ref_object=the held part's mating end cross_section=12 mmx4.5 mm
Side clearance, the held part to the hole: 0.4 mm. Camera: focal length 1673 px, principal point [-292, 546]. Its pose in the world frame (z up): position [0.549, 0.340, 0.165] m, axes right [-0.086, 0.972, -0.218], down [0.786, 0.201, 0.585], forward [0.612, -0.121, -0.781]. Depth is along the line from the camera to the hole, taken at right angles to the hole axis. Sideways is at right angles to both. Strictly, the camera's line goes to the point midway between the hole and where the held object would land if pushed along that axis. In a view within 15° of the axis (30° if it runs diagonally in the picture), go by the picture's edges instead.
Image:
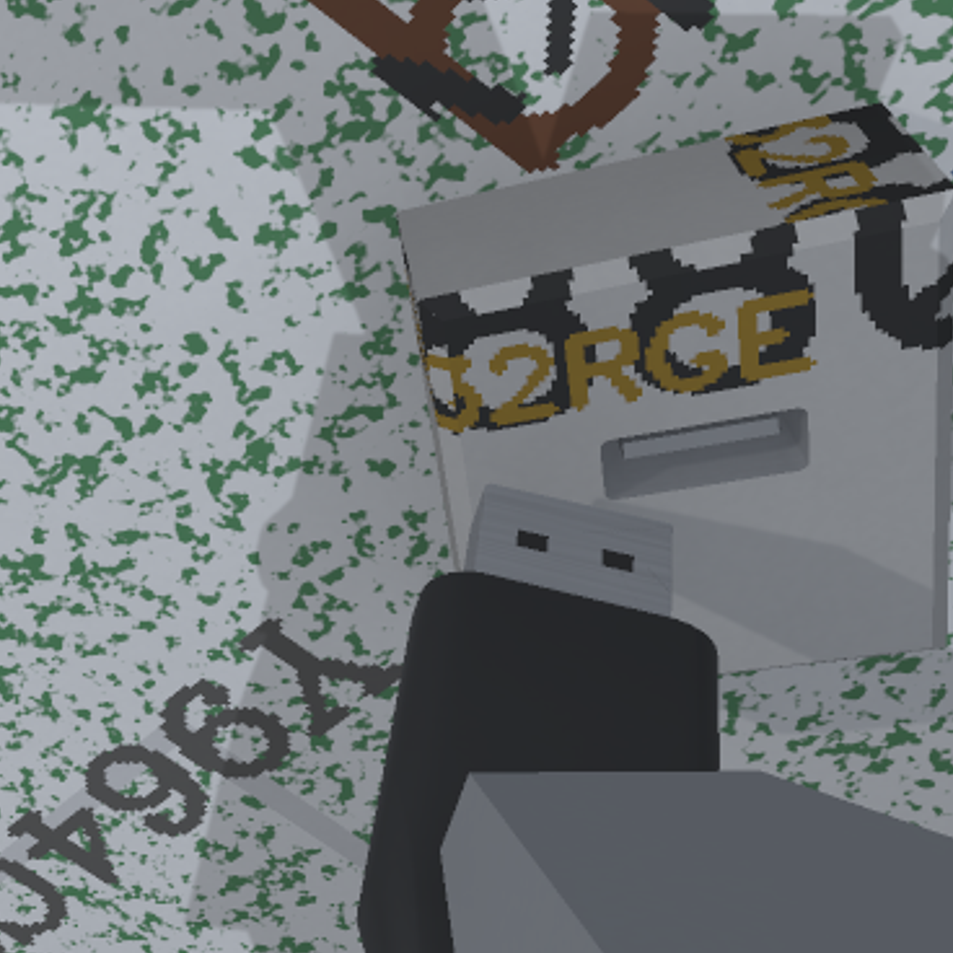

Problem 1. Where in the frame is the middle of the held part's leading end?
[568, 525]

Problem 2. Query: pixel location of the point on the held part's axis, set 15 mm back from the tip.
[556, 665]

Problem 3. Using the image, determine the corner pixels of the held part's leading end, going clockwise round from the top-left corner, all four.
[486, 480], [674, 522], [651, 571], [469, 529]

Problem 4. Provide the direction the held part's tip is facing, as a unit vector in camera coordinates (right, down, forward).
[0.41, -0.60, 0.69]

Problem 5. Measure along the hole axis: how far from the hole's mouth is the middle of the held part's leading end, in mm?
5.2 mm

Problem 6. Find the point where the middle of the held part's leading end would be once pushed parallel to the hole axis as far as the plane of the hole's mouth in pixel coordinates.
[555, 484]

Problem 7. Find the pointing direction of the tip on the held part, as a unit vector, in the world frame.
[-0.09, 0.19, -0.98]

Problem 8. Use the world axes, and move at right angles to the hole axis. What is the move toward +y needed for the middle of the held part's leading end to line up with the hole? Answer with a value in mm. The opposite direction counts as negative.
8.3

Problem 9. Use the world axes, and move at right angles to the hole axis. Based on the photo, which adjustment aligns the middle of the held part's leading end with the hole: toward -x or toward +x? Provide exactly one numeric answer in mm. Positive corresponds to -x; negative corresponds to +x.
4.6

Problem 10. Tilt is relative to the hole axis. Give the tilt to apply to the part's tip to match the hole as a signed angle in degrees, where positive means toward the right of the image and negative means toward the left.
-12°

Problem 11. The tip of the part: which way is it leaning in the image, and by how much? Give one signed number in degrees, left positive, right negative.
-12°

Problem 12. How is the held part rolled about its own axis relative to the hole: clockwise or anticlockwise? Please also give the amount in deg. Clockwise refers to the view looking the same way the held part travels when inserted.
21 degrees clockwise

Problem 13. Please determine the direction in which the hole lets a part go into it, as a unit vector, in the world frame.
[0.00, 0.00, -1.00]

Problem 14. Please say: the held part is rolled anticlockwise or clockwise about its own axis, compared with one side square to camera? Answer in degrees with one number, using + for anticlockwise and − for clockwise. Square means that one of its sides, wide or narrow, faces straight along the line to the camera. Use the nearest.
-12

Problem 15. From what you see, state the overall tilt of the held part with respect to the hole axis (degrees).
12
